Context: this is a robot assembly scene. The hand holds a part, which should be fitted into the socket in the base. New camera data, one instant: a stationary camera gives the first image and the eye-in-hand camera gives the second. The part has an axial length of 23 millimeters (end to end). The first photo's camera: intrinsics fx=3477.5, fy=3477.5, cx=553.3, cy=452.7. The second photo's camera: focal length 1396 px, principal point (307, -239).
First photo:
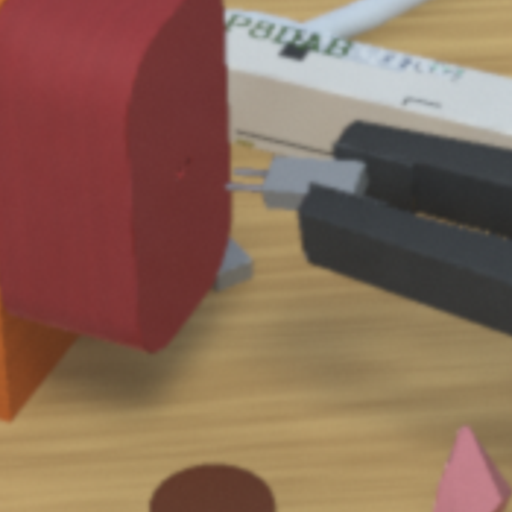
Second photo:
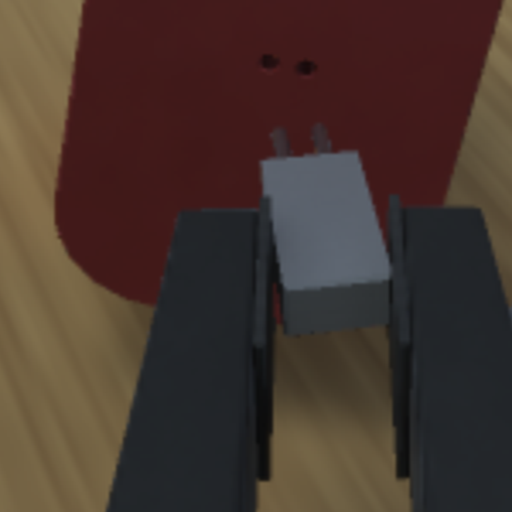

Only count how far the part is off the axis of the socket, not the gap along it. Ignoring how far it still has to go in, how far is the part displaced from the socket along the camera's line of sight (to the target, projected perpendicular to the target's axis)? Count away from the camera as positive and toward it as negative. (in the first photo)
+1.5 mm

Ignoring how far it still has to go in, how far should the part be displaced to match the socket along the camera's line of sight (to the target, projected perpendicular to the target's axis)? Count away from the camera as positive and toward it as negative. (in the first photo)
-1.5 mm

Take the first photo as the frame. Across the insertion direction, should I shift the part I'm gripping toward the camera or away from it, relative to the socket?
I should shift it toward the camera.

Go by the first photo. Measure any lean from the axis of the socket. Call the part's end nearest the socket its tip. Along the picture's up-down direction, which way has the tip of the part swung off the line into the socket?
Downward

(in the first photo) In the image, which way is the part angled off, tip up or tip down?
Tip down

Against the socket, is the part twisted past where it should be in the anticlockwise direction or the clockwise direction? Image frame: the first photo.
anticlockwise
